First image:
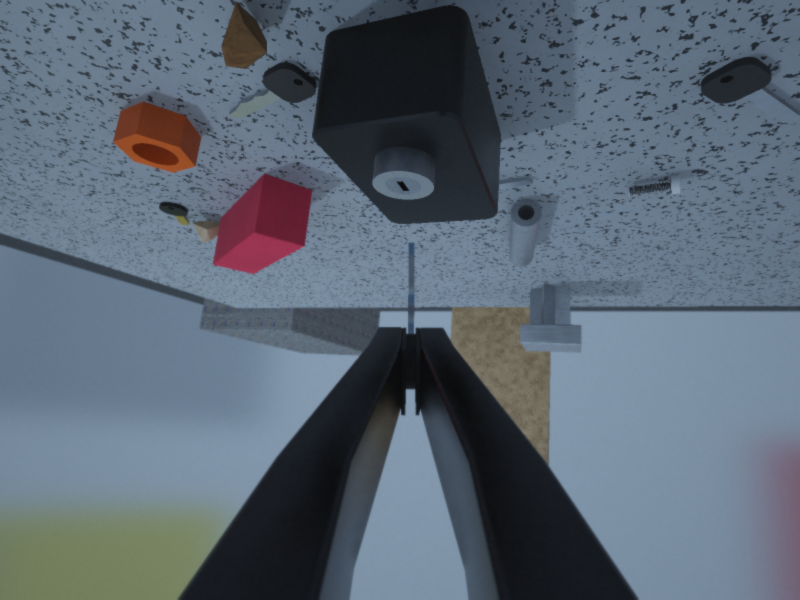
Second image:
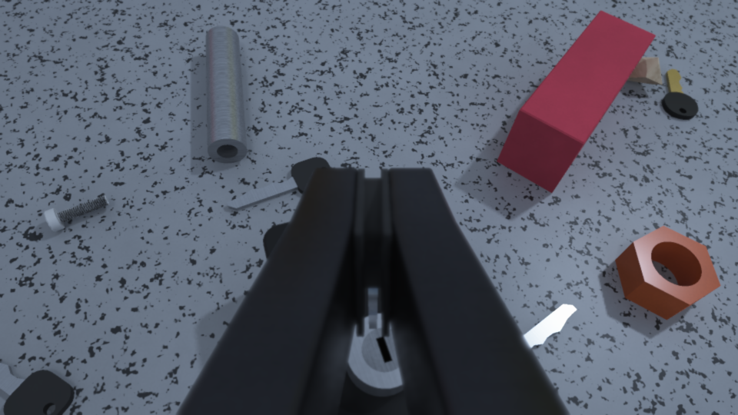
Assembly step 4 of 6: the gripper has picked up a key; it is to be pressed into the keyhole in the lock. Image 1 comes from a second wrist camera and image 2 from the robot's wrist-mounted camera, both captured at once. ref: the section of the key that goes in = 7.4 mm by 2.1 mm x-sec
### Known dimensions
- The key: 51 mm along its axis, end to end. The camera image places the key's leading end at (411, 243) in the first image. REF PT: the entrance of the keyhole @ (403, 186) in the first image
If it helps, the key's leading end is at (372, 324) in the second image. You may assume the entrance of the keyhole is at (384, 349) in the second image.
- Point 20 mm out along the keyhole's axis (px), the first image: (398, 237)
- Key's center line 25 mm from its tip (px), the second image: (372, 276)
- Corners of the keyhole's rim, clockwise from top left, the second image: (375, 338), (383, 336), (392, 360), (384, 363)
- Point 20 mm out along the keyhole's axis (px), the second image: (391, 325)
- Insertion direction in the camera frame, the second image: [-0.07, 0.55, 0.83]
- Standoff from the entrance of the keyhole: 22.0 mm
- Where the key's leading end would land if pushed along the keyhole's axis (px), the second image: (367, 351)
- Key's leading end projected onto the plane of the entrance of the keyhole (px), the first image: (416, 186)
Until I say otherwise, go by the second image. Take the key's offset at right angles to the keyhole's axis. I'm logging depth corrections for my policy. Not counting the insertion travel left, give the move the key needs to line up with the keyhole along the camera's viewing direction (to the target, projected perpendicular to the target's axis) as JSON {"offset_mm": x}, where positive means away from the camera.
{"offset_mm": 1.8}
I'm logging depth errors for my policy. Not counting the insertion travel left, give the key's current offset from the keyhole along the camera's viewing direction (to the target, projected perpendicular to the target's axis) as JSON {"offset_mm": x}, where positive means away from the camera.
{"offset_mm": -1.8}
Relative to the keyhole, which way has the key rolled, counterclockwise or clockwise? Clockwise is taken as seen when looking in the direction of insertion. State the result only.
Clockwise
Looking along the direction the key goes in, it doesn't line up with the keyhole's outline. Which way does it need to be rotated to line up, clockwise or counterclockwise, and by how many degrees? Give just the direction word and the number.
counterclockwise 19
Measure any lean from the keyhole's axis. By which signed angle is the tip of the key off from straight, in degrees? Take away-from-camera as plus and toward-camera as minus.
-3°
